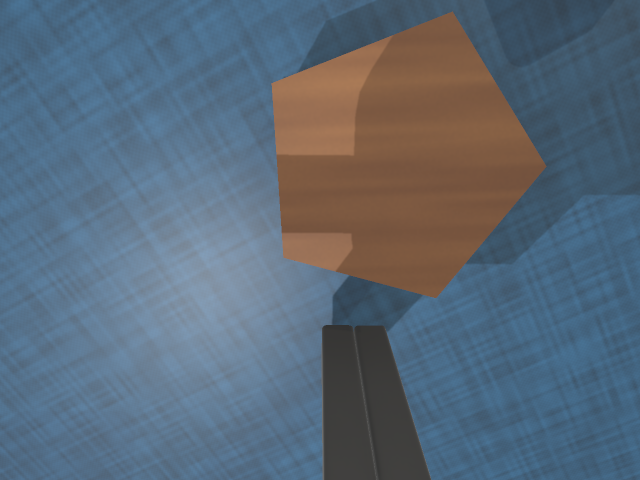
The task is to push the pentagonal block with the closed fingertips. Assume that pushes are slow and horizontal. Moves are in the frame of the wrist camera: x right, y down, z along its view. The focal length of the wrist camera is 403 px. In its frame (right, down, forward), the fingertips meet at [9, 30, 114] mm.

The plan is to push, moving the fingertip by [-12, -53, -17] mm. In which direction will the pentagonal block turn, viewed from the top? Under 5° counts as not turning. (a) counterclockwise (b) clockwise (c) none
b

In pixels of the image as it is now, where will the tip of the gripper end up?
[309, 142]

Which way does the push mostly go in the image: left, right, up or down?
up

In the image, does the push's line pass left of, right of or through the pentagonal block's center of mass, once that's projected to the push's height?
Left of it
